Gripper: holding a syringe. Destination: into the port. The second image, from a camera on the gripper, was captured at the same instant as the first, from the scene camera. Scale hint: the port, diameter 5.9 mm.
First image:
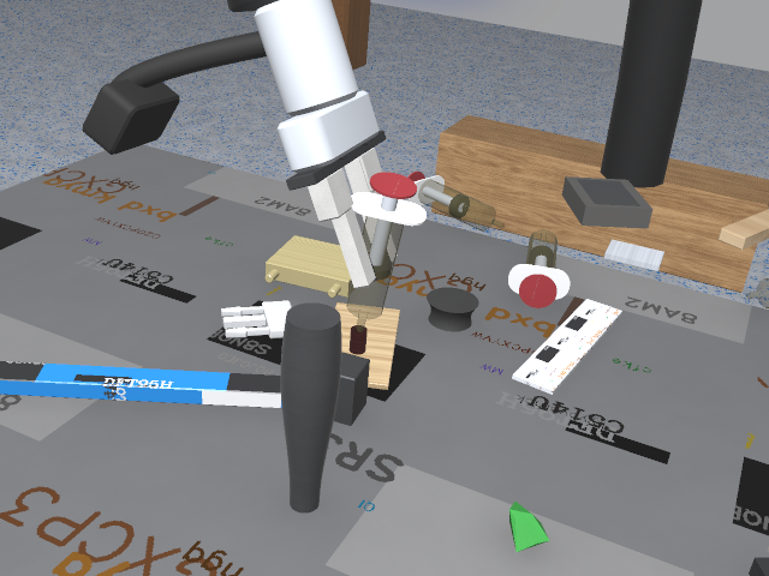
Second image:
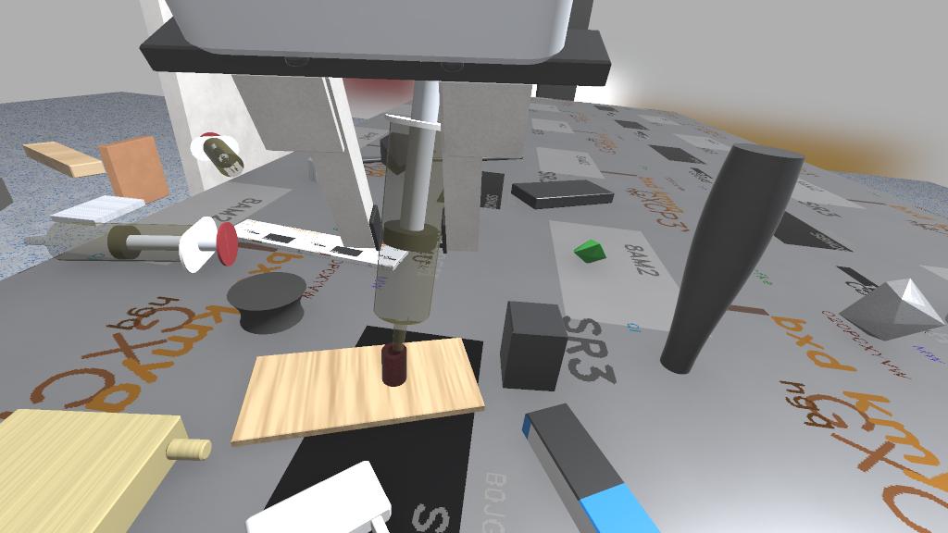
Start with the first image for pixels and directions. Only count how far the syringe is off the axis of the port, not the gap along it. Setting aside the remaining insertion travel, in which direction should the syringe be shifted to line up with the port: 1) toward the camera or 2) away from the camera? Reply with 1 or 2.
2

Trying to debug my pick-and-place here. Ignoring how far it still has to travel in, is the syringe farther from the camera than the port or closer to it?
Closer

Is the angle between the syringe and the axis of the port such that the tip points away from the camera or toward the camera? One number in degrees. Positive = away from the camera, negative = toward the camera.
7
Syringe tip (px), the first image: (359,329)
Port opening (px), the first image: (359,329)
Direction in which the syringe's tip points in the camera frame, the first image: [-0.20, 0.80, 0.57]
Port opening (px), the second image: (394,350)
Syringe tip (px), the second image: (397,348)
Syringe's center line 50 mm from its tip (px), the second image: (411,231)
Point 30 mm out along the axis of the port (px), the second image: (393,288)
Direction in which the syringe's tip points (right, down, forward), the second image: [-0.16, 0.93, 0.33]
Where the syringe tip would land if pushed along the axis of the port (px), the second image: (397,349)
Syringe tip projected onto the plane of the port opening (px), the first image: (359,330)

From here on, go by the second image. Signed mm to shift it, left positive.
1.4 mm

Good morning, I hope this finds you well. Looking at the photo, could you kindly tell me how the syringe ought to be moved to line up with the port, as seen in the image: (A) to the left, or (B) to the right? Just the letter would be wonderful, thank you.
A
